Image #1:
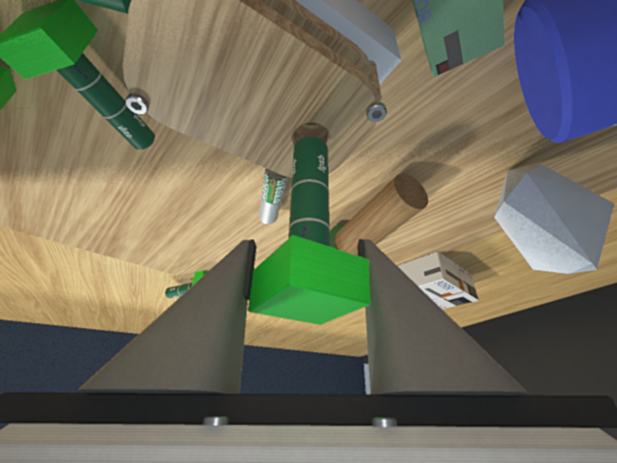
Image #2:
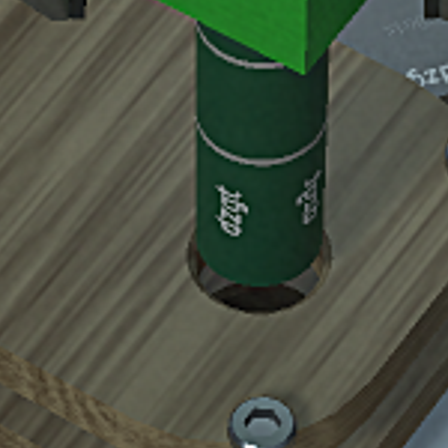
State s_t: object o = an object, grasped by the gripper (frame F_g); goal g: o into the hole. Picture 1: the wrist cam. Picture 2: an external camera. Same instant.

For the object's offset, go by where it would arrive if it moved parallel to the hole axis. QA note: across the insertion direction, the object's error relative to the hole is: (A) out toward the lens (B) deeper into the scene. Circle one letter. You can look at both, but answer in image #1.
B
